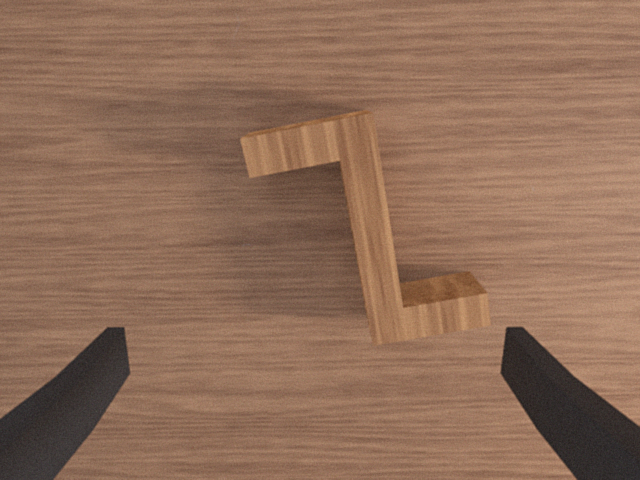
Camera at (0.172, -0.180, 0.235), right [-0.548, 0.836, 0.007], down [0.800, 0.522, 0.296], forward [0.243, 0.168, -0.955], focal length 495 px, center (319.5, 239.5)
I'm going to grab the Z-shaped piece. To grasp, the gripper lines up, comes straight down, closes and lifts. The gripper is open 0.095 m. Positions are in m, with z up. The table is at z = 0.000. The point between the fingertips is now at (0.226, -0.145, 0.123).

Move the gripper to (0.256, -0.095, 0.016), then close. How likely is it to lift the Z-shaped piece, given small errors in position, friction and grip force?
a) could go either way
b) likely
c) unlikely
c

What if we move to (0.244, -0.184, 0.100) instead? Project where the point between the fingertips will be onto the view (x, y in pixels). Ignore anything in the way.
(169, 291)

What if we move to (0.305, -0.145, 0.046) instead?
(217, 395)

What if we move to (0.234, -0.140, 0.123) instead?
(314, 383)

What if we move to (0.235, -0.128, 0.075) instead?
(341, 324)
